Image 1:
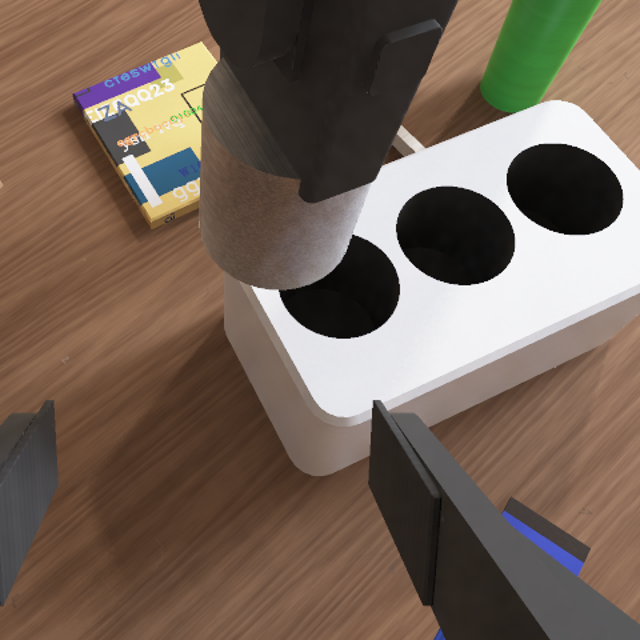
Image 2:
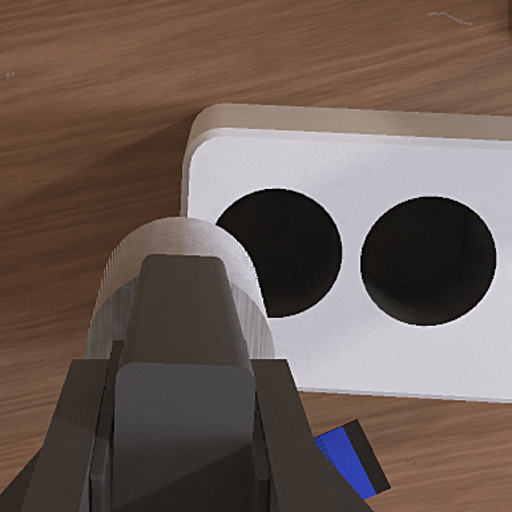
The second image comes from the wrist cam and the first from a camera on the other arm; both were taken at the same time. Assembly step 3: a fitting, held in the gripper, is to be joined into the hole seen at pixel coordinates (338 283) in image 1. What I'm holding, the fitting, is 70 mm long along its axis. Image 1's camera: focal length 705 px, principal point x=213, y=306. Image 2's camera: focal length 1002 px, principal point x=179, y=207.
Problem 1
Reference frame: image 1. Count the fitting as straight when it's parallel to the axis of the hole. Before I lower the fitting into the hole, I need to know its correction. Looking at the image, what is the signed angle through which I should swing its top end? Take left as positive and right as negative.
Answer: 2°

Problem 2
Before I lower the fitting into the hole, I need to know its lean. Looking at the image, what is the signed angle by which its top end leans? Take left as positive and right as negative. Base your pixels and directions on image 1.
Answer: -2°

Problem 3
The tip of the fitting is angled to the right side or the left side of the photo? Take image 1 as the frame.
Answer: It is angled to the left side.

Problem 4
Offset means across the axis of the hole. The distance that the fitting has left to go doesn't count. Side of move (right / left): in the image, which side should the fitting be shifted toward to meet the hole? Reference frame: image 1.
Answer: Right

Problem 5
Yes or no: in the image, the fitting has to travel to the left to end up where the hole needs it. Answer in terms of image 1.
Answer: No

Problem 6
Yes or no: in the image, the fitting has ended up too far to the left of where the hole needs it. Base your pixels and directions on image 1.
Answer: Yes

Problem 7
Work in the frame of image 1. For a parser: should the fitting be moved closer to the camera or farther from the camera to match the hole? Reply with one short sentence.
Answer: It should be moved farther from the camera.

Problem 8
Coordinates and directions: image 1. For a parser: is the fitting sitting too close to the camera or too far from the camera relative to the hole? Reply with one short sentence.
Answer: It is too close to the camera.

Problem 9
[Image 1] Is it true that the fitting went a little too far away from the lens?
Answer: No
